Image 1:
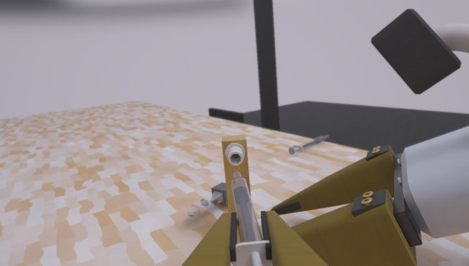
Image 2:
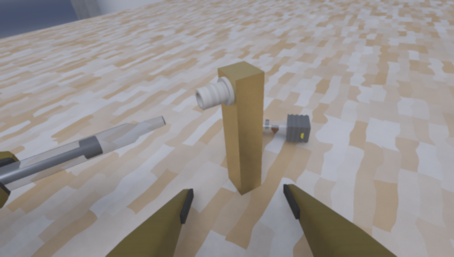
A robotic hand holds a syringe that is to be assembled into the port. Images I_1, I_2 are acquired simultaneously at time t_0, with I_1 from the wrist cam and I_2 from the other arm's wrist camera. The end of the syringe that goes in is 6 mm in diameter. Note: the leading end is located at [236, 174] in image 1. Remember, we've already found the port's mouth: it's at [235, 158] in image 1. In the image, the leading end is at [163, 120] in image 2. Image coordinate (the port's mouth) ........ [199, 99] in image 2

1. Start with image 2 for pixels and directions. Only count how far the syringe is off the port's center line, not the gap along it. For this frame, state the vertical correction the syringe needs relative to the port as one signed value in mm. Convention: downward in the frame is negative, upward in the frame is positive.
+4 mm

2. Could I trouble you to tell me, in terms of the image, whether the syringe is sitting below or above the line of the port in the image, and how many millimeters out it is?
Below, 4 mm
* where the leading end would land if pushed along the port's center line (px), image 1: [236, 165]
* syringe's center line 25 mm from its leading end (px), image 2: [109, 140]
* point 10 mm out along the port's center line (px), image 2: [180, 105]

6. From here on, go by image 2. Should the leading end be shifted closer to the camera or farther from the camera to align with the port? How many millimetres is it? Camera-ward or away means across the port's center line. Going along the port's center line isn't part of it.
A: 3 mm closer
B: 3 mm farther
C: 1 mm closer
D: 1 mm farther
A

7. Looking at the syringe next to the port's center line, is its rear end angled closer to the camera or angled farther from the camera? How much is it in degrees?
2° closer
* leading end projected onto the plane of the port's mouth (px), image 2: [200, 107]
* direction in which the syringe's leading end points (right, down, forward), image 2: [0.85, -0.37, 0.37]
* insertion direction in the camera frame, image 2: [0.88, -0.34, 0.34]

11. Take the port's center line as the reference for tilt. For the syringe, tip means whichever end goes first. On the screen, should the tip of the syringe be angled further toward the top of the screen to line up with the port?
No

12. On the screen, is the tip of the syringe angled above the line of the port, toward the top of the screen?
Yes
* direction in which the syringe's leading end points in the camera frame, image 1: [-0.07, -0.22, 0.97]
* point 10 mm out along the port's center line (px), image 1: [236, 163]
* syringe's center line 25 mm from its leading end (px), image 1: [240, 189]
